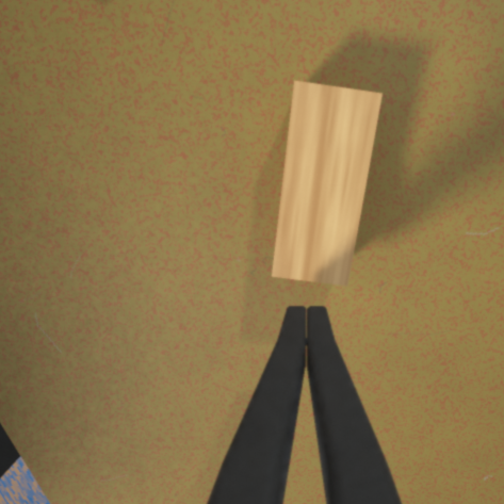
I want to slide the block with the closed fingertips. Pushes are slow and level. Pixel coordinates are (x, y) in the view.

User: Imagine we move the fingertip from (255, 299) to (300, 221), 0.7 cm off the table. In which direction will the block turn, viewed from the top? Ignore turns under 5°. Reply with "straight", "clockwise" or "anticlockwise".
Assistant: straight
